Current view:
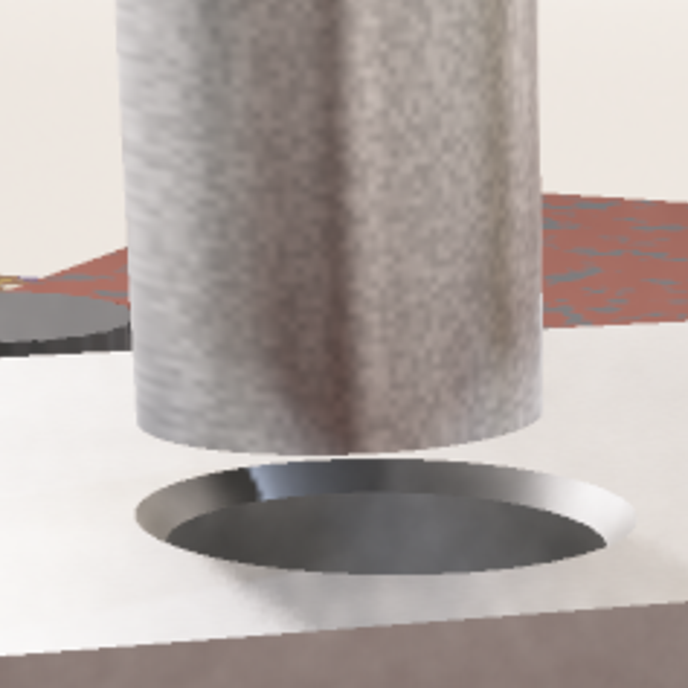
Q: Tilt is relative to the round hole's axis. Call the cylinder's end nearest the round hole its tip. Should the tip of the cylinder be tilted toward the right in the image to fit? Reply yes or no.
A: no

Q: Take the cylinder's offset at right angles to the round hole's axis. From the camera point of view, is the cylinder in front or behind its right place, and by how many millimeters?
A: Behind, 4.5 mm

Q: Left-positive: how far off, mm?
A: 3.1 mm
